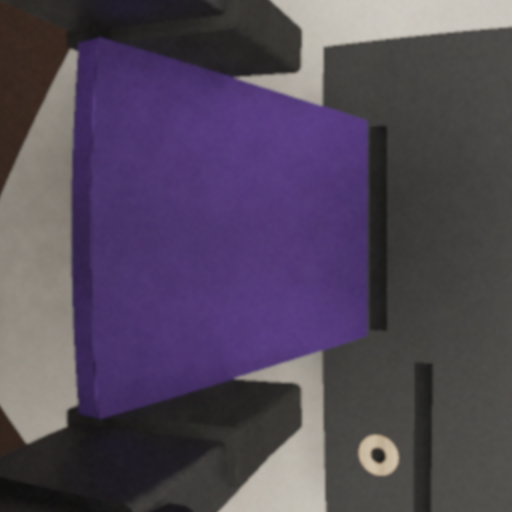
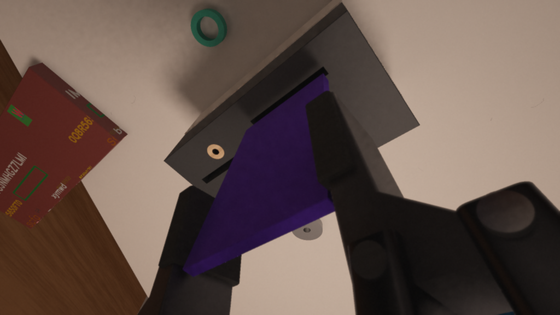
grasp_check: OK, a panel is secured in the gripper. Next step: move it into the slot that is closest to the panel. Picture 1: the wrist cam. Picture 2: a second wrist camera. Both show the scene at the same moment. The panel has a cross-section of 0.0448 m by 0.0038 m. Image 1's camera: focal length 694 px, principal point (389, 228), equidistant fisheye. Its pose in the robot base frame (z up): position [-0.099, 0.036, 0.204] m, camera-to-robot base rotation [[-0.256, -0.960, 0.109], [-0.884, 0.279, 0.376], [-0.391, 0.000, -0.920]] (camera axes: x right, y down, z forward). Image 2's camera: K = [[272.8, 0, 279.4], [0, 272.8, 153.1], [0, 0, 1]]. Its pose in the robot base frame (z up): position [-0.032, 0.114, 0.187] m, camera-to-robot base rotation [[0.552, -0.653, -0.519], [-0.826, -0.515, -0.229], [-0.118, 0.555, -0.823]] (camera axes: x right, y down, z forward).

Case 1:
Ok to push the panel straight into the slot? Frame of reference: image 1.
Yes. It's lined up and straight, so slide it straight in.
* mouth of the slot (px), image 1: (378, 228)
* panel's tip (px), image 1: (359, 228)
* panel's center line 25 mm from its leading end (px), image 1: (297, 228)
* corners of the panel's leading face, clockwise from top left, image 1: (351, 121), (367, 120), (367, 335), (351, 334)
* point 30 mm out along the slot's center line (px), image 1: (310, 228)
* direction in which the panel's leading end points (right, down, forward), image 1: [0.39, 0.00, 0.92]
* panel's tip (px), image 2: (284, 106)
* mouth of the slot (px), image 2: (286, 99)
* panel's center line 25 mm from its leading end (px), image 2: (277, 134)
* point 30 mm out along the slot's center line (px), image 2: (279, 129)
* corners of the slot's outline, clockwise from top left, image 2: (250, 121), (323, 66), (328, 73), (255, 127)
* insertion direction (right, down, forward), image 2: [0.12, -0.56, 0.82]
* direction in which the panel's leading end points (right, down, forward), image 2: [0.12, -0.55, 0.82]
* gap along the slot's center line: 9.2 mm
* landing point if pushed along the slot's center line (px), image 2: (286, 98)
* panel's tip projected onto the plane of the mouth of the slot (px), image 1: (377, 228)

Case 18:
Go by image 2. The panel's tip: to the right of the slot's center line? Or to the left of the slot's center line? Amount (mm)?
left, 0.2 mm

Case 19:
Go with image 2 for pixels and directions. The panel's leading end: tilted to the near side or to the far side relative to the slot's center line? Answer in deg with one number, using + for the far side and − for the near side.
0
